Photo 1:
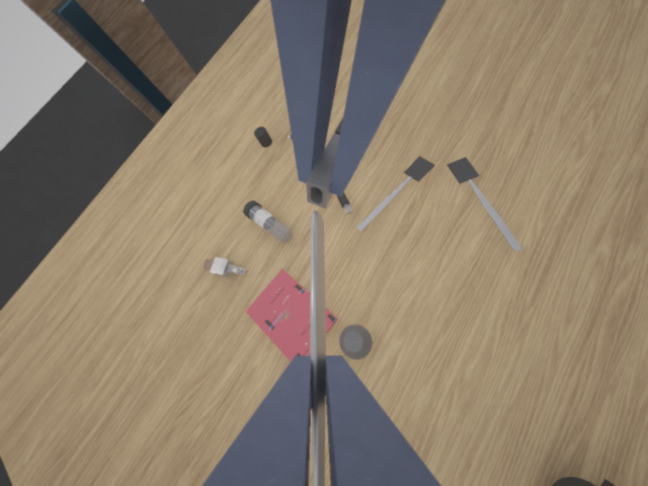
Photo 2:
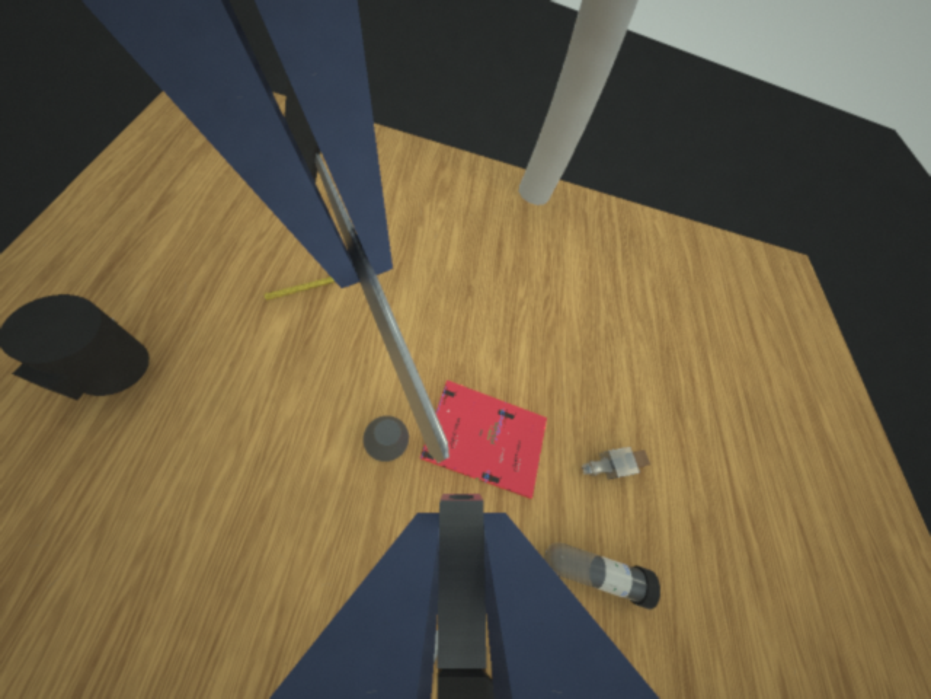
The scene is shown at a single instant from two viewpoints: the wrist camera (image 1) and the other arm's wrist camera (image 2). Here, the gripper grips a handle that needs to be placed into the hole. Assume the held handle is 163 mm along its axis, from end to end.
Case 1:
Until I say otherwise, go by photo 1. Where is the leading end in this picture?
(317, 213)
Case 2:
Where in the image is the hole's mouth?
(316, 195)
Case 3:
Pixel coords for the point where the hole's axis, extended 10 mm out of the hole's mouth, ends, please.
(308, 210)
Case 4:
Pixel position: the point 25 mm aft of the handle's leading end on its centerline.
(317, 260)
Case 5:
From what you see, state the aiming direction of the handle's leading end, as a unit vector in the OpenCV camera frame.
[-0.01, -0.92, 0.40]
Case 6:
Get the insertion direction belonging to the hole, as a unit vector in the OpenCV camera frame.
[0.40, -0.83, 0.39]
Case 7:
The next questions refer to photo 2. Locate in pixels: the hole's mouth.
(461, 496)
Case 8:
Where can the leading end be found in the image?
(443, 460)
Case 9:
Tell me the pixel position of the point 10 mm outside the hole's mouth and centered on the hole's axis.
(461, 460)
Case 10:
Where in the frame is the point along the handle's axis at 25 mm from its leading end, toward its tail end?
(411, 383)
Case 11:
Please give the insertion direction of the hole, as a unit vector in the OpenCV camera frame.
[0.00, 0.96, -0.30]
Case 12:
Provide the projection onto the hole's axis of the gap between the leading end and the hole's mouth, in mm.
10
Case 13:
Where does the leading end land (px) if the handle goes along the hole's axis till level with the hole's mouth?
(443, 497)
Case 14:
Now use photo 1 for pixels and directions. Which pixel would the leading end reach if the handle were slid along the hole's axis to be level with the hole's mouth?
(325, 198)
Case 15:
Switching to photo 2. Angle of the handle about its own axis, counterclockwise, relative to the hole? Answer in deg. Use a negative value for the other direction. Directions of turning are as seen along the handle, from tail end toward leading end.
28.7
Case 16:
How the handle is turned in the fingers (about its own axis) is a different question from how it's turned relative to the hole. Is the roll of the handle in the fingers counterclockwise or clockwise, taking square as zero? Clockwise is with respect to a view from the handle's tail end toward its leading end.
Counterclockwise
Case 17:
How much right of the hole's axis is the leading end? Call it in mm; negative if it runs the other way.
-5
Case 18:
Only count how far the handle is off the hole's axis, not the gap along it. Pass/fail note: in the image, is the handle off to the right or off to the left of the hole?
Off to the left
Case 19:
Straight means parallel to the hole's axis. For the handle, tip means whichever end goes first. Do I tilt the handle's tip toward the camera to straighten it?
No.
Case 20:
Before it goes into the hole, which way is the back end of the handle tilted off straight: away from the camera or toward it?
The back end is tilted 1.7° away from the camera.
